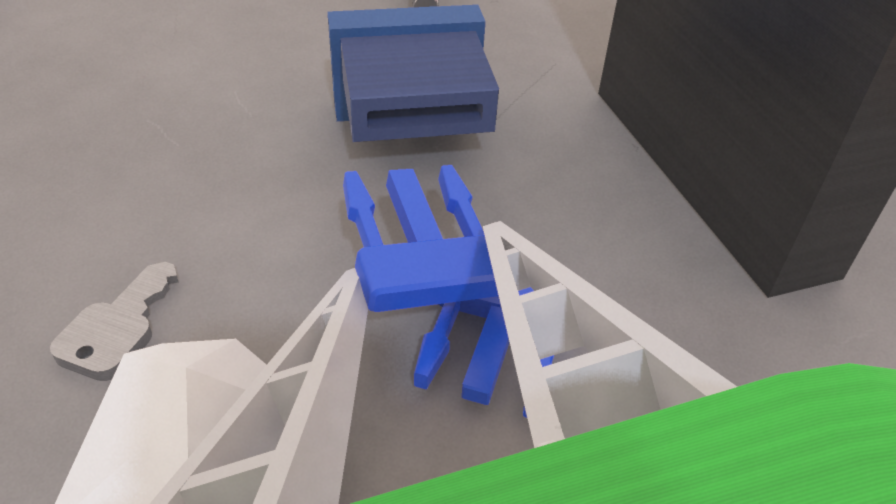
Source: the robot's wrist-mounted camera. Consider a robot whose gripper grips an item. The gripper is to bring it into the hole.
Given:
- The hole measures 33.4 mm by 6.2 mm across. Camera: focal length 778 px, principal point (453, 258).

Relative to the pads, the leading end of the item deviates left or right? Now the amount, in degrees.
Left, 7 degrees
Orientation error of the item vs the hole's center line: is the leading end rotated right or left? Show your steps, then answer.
Leading end at (398, 175)
30 mm back along its center line: (433, 260)
If it were straight, that would be at (415, 255)
The difference has a component of 15.6 px right
At about 4.26 px/mm, that's 15.6 / 4.26 = 3.7 mm
Its tail end leans asin(3.7 / 30) = 7° that way, so its leading end points left
Final answer: Left
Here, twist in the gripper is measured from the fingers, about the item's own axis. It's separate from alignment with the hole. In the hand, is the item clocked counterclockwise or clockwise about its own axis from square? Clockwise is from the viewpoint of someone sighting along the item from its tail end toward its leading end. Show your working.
Across its leading end, its midline runs from (343, 179) to (451, 172)
Square in the fingers, that would run from (347, 198) to (450, 153)
So it's rolled about 27° clockwise
Final answer: Clockwise
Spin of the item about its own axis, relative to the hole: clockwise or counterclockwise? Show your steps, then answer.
Across its leading end, its midline runs from (343, 179) to (451, 172)
Matched to the hole, that would run from (343, 185) to (452, 166)
So it's rolled about 9° clockwise
Final answer: Clockwise
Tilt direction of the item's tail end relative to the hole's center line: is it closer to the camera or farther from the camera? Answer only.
Farther
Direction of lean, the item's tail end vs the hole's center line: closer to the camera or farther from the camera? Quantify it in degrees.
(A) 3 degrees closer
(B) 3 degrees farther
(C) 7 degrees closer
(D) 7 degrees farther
D
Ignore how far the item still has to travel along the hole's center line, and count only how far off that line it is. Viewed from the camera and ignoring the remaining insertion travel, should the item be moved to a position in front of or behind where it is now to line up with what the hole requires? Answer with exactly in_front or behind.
behind
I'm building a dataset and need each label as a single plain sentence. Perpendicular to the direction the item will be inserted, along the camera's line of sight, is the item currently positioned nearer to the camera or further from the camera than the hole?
It is positioned nearer to the camera.
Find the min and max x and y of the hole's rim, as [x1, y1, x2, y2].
[366, 103, 483, 129]
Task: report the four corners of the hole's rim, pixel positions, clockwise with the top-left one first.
(366, 111), (483, 103), (481, 121), (367, 129)
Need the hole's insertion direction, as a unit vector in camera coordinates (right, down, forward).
[-0.18, -0.69, 0.70]
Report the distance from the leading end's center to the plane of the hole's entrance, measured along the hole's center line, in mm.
25.9 mm
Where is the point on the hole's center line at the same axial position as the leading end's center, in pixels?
(441, 172)
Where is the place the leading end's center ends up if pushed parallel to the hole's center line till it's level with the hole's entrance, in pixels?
(386, 119)
